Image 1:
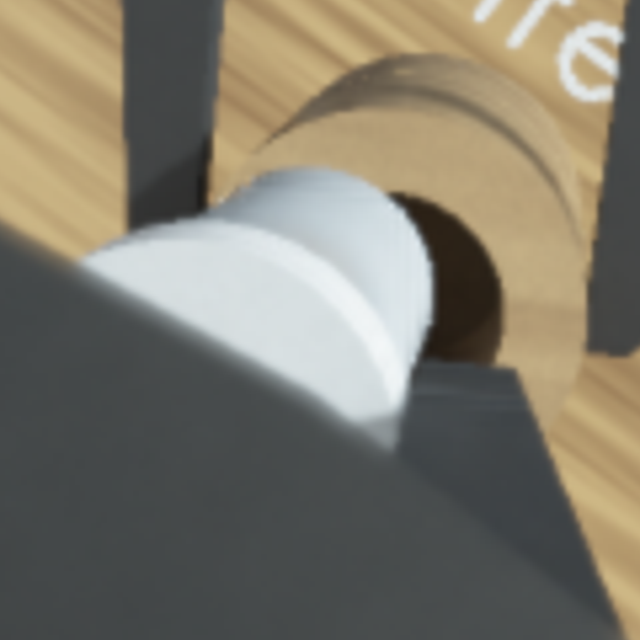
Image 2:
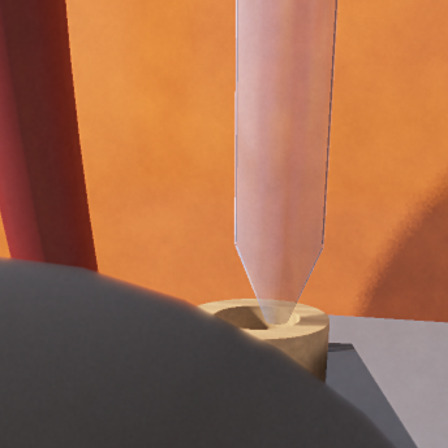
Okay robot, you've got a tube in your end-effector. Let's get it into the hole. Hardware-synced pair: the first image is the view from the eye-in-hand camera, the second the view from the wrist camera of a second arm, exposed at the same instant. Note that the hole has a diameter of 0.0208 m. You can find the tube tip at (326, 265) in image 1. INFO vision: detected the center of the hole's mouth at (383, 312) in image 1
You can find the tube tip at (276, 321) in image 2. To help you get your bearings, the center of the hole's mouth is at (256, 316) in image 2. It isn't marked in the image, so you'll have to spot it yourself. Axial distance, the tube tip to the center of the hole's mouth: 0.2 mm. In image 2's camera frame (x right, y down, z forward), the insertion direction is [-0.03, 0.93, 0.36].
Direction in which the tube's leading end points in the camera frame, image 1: [0.07, -0.20, 0.98]
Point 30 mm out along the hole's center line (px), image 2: (258, 185)
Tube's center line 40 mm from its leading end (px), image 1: (274, 334)
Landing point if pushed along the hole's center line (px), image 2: (276, 322)

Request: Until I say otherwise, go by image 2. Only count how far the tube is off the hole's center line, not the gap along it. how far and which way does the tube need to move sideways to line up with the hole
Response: 5 mm left

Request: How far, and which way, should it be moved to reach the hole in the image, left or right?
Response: 5 mm left
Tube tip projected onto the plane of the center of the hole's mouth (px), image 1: (327, 264)
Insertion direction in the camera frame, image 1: [0.06, -0.22, 0.97]
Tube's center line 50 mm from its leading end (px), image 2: (284, 84)

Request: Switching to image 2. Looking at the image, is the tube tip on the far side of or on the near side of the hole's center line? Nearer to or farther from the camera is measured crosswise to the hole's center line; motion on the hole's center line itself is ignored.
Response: Near side

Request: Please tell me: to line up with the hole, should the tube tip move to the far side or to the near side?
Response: Far side
